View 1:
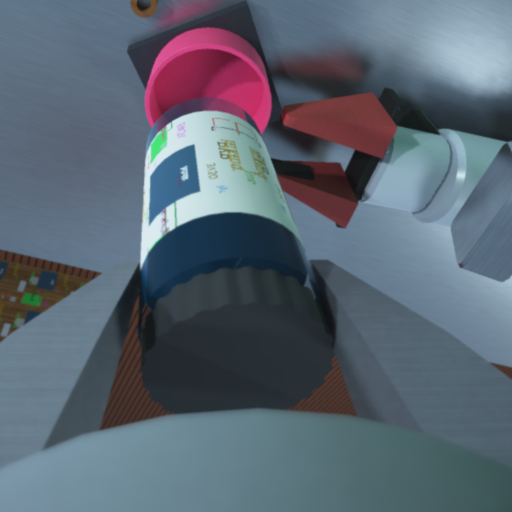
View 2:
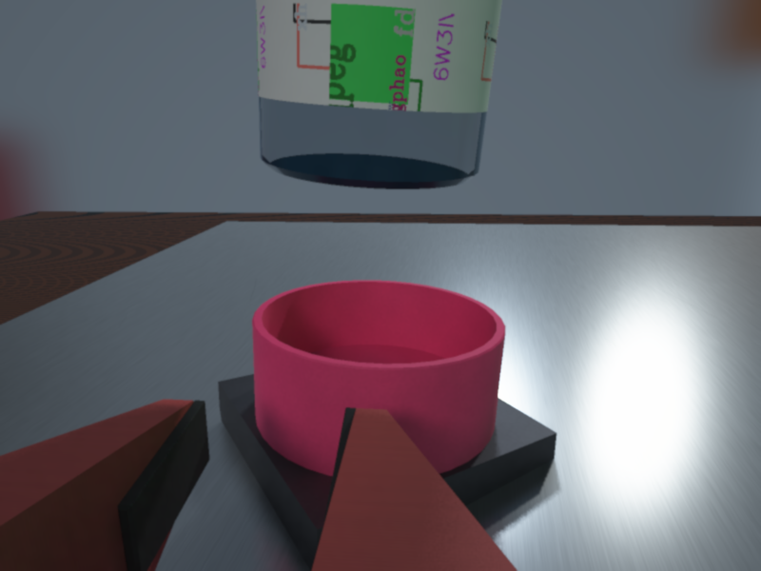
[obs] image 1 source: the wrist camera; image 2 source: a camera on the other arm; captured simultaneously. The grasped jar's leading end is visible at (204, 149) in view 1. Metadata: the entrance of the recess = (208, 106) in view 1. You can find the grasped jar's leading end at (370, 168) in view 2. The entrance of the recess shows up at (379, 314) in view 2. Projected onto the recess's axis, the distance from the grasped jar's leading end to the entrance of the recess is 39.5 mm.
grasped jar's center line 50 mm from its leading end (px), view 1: (214, 212)
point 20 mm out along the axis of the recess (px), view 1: (207, 123)
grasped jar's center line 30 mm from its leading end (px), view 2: (377, 40)
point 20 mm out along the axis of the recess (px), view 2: (382, 243)
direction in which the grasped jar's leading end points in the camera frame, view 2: [-0.06, 0.92, 0.37]
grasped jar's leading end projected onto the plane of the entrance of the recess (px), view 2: (365, 312)
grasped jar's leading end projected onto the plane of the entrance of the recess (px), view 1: (205, 113)
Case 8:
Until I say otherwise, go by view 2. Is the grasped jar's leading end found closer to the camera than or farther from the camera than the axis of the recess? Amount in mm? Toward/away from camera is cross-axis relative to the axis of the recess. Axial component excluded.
farther, 1 mm
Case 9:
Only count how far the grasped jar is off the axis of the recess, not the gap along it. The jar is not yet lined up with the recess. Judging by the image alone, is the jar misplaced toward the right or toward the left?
Toward the left
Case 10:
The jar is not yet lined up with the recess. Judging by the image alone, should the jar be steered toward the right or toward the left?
Toward the right
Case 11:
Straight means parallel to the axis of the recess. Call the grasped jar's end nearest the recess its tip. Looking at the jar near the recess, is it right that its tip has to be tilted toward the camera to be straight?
Yes
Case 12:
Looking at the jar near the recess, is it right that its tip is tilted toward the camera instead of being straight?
No
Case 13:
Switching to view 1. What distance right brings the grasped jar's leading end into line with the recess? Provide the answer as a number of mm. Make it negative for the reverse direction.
1
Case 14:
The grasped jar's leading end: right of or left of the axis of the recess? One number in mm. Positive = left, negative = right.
1
